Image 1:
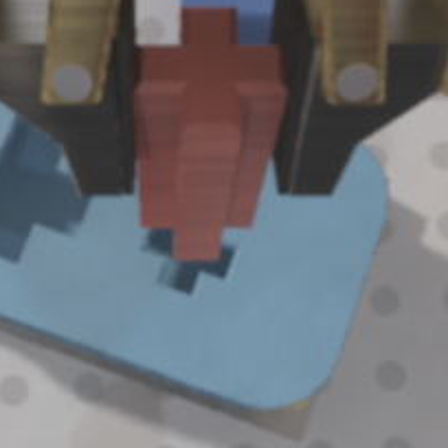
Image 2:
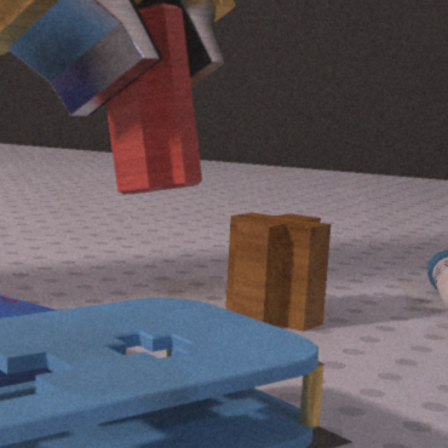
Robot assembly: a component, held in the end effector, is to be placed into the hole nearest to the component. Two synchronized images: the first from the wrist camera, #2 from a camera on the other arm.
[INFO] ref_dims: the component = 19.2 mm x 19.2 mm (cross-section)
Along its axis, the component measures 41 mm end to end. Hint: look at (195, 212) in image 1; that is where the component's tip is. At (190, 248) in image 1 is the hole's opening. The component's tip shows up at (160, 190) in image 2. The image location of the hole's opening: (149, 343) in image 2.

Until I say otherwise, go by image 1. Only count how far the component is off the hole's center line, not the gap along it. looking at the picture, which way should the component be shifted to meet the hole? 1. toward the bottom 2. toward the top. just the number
2
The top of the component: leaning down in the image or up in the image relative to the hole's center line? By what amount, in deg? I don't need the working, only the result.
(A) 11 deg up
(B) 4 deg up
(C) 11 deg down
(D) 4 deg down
A
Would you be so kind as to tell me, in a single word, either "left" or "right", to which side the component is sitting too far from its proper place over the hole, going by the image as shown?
left
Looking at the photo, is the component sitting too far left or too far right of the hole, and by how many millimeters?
Too far left, 0.8 mm
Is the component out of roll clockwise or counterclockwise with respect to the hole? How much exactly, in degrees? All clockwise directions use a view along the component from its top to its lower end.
20 deg counterclockwise
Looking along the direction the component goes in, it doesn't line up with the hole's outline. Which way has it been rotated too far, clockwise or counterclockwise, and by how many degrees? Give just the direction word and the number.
counterclockwise 20
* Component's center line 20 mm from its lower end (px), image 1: (201, 151)
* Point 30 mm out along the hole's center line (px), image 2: (153, 223)
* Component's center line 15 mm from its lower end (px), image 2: (151, 126)
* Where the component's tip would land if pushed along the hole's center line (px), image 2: (154, 346)
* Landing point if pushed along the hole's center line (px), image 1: (186, 257)
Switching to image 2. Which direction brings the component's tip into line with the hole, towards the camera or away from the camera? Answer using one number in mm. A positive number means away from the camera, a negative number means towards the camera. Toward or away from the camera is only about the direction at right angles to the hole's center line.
1.9
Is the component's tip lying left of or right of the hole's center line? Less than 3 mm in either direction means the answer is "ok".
ok
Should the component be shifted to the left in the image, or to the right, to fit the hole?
It should be shifted to the left.
